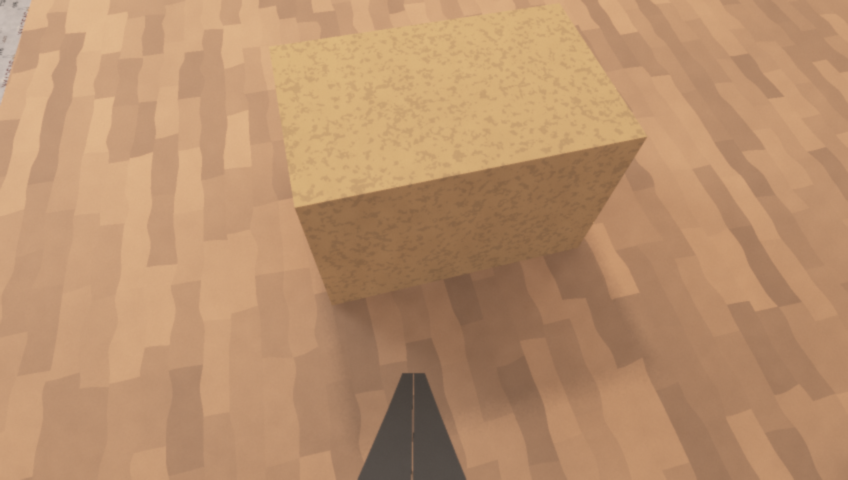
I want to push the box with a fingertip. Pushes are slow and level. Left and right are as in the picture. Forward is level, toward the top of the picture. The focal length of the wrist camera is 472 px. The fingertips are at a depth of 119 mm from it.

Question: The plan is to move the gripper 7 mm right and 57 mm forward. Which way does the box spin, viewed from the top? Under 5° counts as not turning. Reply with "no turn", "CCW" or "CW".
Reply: no turn
